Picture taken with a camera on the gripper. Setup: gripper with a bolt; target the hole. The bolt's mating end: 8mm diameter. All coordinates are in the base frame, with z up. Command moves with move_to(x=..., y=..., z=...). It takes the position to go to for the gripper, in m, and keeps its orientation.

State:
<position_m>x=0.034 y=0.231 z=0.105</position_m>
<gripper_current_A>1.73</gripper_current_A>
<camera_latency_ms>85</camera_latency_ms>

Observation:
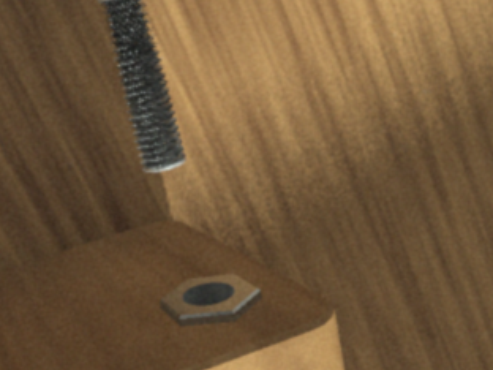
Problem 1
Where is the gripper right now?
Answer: x=0.034 y=0.231 z=0.105
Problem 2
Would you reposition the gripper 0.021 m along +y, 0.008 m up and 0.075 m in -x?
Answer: move_to(x=-0.041, y=0.252, z=0.113)
